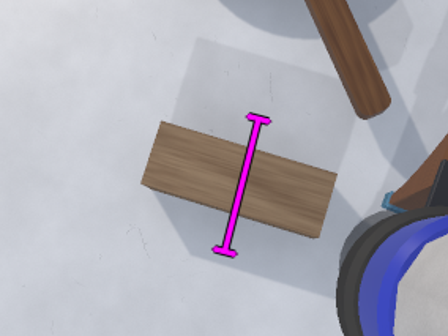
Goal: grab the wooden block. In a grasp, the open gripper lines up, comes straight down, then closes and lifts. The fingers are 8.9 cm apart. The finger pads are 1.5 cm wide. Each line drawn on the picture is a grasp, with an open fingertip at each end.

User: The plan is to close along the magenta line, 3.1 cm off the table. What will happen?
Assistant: It's held firmly, and lifts cleanly.
